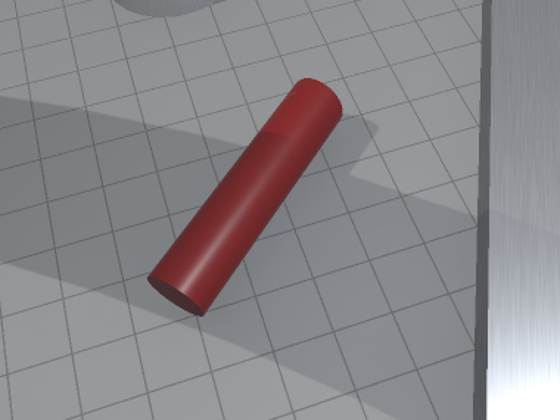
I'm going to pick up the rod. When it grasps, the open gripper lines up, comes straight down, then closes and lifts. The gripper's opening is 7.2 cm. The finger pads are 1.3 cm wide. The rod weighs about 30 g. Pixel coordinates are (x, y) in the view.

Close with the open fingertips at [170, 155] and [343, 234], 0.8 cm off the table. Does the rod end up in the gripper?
Yes
